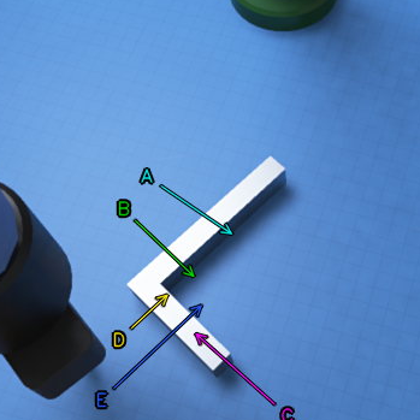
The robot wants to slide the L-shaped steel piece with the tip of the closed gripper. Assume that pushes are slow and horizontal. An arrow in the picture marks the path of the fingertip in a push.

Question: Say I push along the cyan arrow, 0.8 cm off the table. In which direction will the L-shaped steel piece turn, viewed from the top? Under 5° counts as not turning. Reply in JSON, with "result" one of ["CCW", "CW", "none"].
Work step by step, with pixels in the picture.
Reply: The push goes from (161, 185) to (231, 233).
In the picture, it goes mostly right.
The center of mass is at (203, 263).
The push's line passes above the center of mass.
Pushing right, above the center of mass, turns it clockwise.
Answer: {"result": "CW"}
